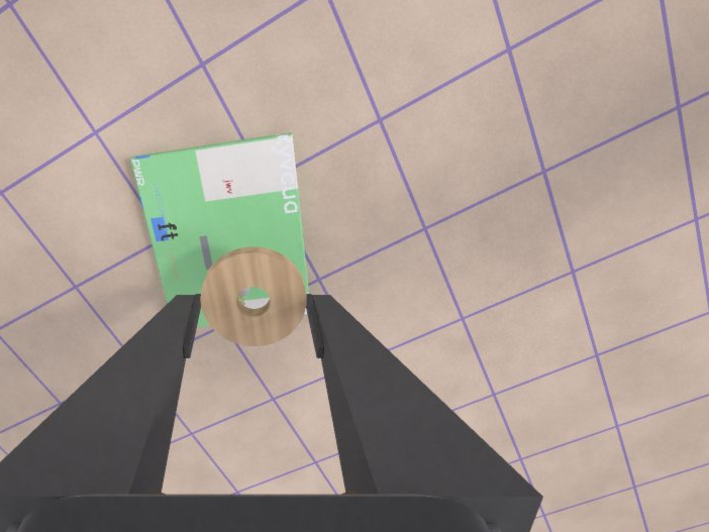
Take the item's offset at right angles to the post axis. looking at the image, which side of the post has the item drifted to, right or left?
right
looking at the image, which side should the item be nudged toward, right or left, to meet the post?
left
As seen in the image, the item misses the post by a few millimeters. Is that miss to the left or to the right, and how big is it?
To the right, 5.0 mm
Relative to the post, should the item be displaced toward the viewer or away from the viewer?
Toward the viewer
